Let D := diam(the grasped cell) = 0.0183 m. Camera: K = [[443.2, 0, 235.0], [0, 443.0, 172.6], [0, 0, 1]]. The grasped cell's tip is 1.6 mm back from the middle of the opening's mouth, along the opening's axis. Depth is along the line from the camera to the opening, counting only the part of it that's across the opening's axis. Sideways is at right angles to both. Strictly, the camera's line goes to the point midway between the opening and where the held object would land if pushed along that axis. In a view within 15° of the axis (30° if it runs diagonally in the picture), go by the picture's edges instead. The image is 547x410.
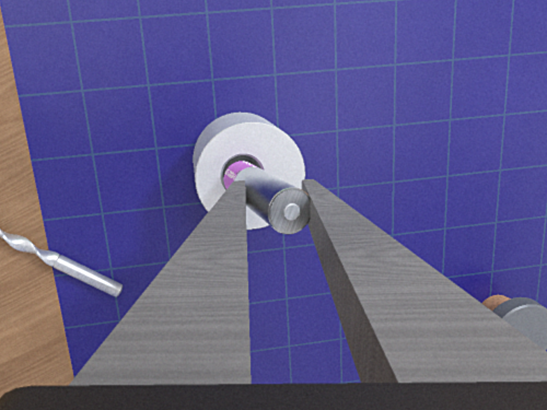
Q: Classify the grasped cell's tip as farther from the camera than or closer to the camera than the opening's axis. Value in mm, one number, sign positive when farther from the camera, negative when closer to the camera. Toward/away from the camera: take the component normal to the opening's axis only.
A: 0.6

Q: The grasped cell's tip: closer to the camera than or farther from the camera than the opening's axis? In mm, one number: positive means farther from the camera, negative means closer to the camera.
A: 0.6

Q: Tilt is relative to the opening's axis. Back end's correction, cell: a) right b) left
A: b

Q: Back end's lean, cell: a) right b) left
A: a

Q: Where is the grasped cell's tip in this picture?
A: [240, 178]

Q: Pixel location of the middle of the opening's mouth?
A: [242, 175]

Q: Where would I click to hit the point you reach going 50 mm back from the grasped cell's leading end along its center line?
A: [276, 201]

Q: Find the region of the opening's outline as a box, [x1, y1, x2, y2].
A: [222, 155, 262, 194]

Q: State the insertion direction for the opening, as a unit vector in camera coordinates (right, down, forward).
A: [-0.12, -0.24, 0.96]

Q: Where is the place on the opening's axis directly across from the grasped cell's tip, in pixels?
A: [243, 176]

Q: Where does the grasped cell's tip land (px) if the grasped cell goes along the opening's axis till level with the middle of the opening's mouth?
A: [240, 177]

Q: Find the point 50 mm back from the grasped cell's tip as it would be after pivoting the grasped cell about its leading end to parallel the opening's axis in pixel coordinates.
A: [256, 210]
